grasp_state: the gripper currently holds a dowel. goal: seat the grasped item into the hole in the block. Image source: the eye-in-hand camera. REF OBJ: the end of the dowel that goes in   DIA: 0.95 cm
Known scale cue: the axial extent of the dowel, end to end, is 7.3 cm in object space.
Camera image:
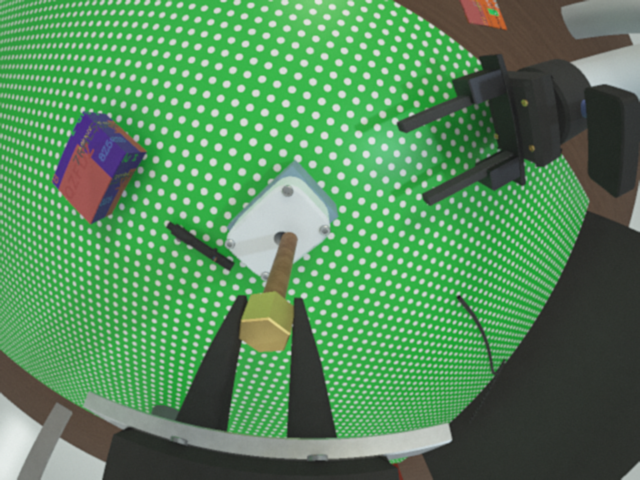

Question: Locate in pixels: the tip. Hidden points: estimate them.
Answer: (289, 239)
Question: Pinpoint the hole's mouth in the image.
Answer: (282, 239)
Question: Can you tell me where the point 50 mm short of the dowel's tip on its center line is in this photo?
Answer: (274, 294)
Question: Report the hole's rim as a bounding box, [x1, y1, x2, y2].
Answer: [273, 231, 290, 246]
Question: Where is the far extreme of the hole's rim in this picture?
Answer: (280, 246)
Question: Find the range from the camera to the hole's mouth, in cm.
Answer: 14.9 cm
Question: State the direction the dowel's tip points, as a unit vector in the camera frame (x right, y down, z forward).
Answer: [0.06, -0.45, 0.89]
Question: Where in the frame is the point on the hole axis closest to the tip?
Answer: (281, 240)
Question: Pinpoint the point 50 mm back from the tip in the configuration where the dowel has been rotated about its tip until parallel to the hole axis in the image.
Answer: (278, 294)
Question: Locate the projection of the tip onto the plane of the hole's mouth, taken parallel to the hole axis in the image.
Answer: (290, 237)
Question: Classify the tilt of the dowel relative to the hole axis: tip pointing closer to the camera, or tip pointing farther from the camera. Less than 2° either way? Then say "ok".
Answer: ok
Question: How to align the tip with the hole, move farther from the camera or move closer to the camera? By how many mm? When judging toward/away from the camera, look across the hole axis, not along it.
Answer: farther, 2.0 mm
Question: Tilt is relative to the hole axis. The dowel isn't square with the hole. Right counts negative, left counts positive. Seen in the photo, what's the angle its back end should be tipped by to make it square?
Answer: -2°
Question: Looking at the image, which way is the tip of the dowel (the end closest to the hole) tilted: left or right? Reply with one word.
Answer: right
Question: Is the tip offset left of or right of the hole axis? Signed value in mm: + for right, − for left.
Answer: 4.4
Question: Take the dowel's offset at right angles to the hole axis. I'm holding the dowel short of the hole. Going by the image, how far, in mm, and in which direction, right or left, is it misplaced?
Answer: 4.4 mm, right
